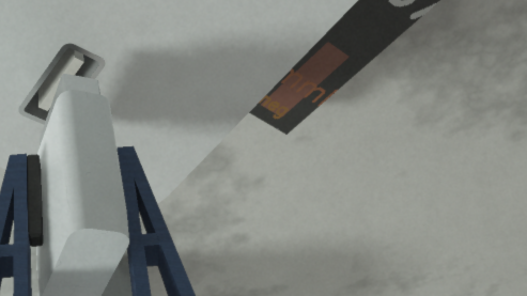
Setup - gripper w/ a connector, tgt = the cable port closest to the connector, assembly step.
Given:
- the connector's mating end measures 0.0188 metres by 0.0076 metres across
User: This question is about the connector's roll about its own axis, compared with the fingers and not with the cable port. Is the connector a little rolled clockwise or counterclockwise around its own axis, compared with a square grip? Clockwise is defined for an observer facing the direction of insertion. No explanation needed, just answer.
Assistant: Clockwise
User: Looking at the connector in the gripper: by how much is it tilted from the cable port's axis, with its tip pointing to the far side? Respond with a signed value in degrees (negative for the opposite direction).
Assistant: -2
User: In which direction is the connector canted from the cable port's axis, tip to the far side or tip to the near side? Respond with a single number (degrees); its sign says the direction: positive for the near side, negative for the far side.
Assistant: +2
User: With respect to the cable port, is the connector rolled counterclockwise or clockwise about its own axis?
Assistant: Counterclockwise
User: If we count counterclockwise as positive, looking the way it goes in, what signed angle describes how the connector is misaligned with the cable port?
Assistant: 15°
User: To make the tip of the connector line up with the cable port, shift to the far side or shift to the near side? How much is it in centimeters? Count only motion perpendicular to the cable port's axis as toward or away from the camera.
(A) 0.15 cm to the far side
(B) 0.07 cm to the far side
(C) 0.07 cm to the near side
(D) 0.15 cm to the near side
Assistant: C
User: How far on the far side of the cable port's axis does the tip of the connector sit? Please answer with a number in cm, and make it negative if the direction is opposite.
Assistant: +0.07
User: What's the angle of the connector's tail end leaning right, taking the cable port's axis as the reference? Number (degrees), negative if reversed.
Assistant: +1
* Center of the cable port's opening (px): (60, 87)
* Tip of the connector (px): (67, 110)
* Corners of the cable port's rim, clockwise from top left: (68, 46), (101, 62), (54, 124), (22, 110)
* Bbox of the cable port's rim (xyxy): [22, 46, 101, 124]
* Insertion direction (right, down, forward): [-0.08, -0.67, 0.74]
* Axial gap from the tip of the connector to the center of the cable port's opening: 0.70 cm
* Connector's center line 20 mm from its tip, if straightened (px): (72, 180)
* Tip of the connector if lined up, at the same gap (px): (62, 108)
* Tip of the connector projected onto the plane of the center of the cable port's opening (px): (66, 89)
